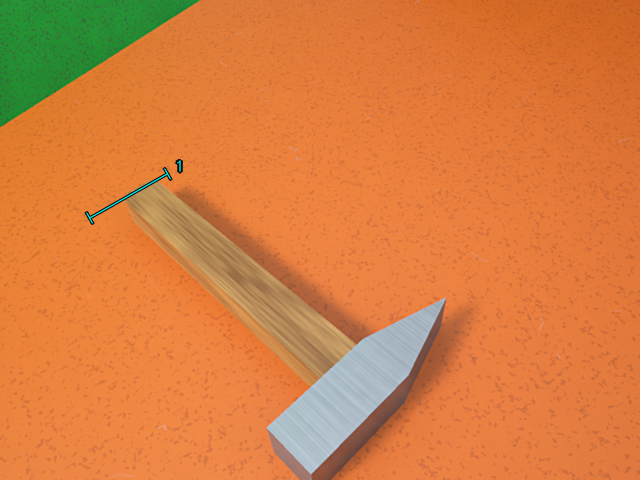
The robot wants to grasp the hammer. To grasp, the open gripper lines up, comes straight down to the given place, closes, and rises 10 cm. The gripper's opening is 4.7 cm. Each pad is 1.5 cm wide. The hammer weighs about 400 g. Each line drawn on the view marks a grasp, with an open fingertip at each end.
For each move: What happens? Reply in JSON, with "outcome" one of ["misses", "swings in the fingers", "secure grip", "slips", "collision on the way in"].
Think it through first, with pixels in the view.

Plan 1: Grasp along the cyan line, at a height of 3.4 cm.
Open fingertips: [89, 218] and [167, 173]
Way in: clear.
Between the pads: nothing. They close 1.5 cm short of it.
Answer: {"outcome": "misses"}
